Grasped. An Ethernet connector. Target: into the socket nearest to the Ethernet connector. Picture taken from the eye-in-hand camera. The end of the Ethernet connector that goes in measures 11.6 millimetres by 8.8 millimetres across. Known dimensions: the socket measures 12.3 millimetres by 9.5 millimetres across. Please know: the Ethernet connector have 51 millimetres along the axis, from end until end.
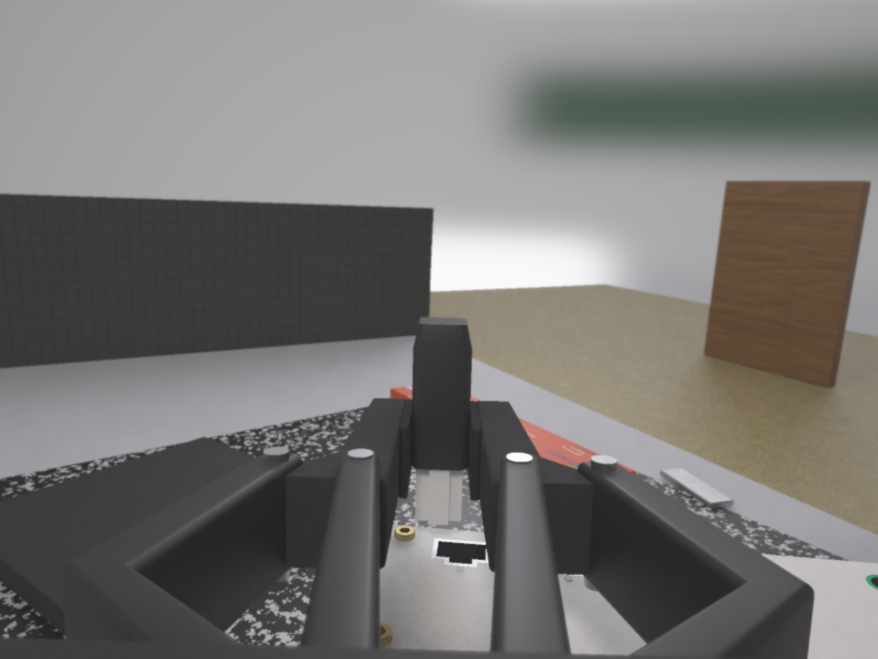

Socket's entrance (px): (461, 550)
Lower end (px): (438, 515)
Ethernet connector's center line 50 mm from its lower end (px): (443, 324)
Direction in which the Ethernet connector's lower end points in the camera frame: [-0.03, 0.98, 0.17]
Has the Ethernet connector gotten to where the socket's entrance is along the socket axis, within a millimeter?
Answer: No
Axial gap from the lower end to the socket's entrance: 7 mm
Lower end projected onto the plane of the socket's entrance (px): (437, 538)
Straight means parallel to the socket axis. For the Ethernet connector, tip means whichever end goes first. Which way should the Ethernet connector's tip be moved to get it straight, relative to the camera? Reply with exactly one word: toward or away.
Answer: away
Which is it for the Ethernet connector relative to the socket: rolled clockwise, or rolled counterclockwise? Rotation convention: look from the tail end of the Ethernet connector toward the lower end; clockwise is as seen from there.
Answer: Counterclockwise
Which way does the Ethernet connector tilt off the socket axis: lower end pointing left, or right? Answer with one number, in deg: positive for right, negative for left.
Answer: 1
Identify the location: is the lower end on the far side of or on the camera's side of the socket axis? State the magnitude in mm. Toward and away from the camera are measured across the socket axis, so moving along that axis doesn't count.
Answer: Far side, 5 mm
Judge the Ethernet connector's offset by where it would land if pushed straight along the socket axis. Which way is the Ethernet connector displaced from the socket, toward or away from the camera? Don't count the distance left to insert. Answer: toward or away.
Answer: away
